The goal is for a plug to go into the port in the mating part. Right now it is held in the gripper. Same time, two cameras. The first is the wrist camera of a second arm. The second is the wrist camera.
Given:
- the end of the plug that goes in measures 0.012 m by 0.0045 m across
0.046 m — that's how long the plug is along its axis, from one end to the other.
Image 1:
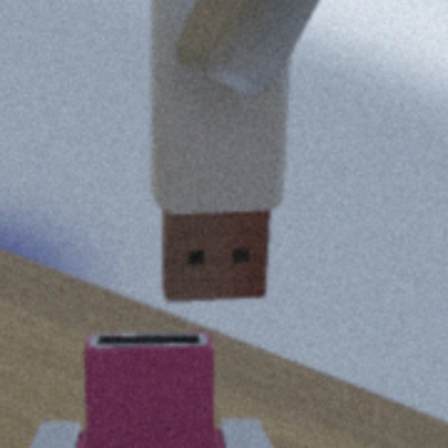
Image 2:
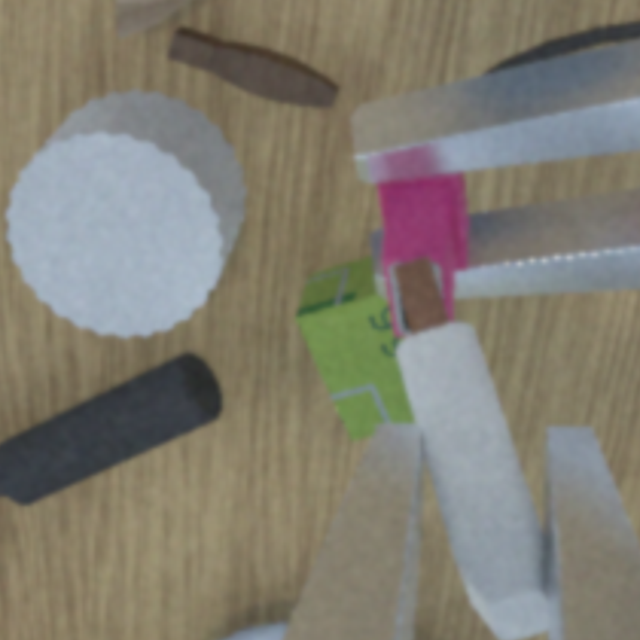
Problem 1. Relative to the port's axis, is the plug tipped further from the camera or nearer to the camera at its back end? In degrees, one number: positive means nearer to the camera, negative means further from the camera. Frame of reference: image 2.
3
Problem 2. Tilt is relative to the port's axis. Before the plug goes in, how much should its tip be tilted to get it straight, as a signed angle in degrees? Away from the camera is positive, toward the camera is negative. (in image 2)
-3°
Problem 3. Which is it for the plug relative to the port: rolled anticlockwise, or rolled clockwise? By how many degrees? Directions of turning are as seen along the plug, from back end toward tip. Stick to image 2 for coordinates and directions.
7 degrees anticlockwise
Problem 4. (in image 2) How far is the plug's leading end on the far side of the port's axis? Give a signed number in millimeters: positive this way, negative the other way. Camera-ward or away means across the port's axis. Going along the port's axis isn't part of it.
-8
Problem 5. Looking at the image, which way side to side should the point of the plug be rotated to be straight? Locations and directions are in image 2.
Right
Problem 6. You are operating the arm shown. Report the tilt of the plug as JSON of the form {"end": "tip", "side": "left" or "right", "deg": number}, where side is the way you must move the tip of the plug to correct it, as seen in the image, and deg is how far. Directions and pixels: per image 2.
{"end": "tip", "side": "right", "deg": 15}
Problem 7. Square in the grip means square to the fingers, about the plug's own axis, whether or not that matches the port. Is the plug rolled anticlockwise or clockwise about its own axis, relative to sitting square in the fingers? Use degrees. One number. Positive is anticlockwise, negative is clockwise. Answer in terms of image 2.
11
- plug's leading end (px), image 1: [213, 292]
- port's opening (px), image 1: [148, 340]
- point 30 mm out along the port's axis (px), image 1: [143, 89]
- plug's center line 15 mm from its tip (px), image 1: [216, 173]
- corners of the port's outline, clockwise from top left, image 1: [98, 336], [198, 334], [200, 343], [96, 345]
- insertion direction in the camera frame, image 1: [0.02, 0.97, 0.26]
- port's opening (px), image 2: [418, 299]
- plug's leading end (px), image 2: [420, 292]
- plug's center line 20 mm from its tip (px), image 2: [459, 419]
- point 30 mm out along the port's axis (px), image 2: [406, 496]
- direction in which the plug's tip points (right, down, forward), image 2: [-0.23, -0.74, 0.64]
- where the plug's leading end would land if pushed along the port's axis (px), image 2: [422, 257]
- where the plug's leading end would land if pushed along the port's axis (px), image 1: [213, 341]
